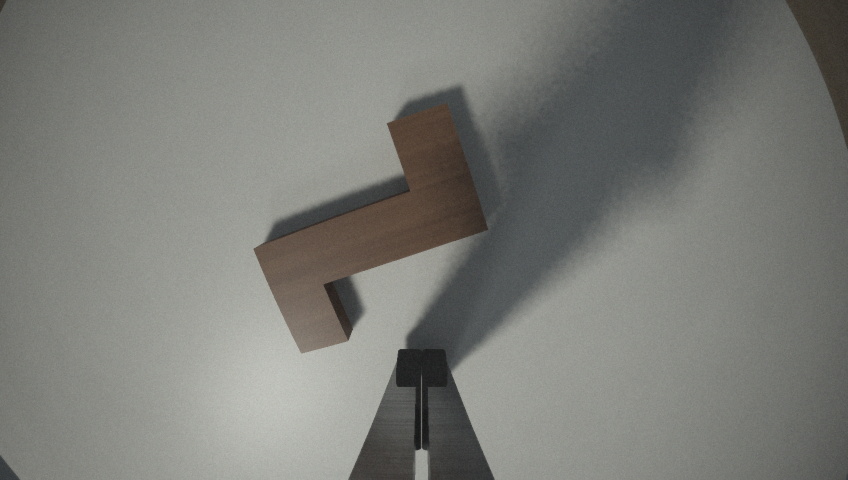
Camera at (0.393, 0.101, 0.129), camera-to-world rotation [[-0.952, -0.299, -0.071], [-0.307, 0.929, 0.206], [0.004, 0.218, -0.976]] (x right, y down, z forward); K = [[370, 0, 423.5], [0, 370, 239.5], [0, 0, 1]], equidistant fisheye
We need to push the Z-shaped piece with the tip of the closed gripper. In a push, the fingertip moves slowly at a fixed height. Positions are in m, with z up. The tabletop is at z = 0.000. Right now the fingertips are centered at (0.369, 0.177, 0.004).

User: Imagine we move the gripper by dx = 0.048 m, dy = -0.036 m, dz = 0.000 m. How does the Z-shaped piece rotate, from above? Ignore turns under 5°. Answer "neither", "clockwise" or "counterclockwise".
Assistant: clockwise

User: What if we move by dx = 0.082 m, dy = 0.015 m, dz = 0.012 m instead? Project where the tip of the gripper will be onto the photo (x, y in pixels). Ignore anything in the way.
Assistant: (212, 348)

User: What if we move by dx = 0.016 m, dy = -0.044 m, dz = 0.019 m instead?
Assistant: (414, 271)
